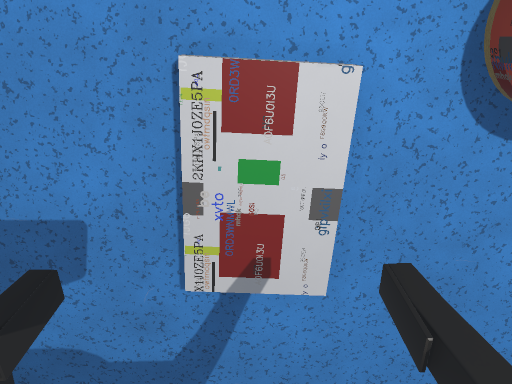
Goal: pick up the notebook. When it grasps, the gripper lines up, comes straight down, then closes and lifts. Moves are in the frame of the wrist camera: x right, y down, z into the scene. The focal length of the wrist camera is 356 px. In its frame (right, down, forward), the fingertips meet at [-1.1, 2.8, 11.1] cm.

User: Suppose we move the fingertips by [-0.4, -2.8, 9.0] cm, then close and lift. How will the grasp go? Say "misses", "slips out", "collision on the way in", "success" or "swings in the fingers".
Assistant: collision on the way in

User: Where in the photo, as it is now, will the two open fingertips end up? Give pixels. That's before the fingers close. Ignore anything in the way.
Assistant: [142, 192] and [318, 190]

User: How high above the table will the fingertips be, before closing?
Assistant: 0.7 cm
